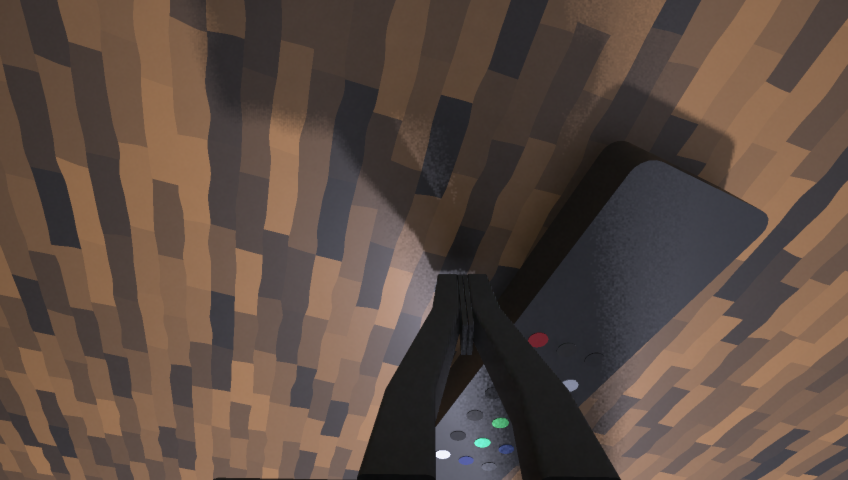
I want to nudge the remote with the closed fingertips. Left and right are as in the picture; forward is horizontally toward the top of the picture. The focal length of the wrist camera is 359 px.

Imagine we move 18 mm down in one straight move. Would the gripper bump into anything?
Yes.

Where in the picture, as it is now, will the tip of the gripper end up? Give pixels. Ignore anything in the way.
(458, 260)
